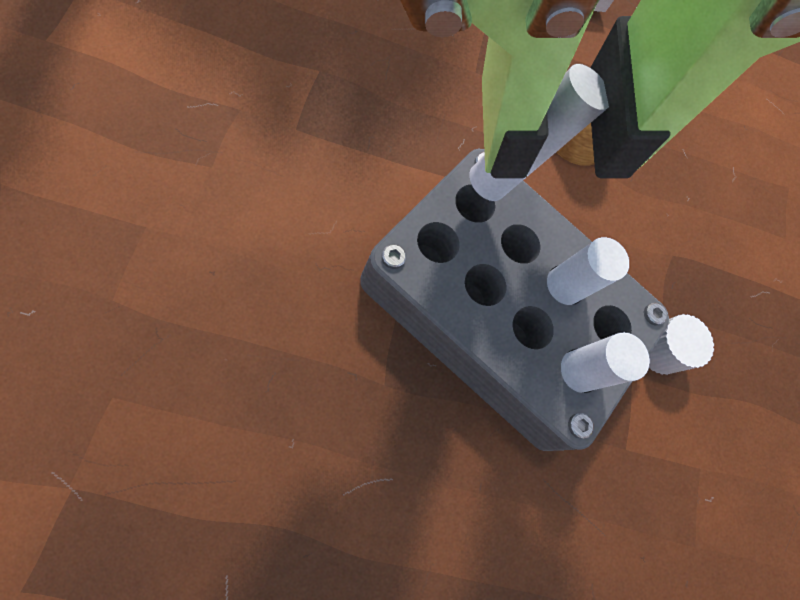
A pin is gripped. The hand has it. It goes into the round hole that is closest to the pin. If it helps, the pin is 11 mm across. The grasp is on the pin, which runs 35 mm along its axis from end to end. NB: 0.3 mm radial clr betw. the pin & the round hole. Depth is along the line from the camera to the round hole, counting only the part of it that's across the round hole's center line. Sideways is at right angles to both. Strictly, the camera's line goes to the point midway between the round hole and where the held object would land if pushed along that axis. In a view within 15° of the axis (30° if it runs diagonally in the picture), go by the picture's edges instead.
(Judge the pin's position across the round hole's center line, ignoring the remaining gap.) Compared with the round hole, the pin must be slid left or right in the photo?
Right

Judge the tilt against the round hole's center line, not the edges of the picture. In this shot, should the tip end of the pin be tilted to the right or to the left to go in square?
It should be tilted to the right.

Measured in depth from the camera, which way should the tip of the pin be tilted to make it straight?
Away from the camera

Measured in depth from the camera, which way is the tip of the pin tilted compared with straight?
Toward the camera
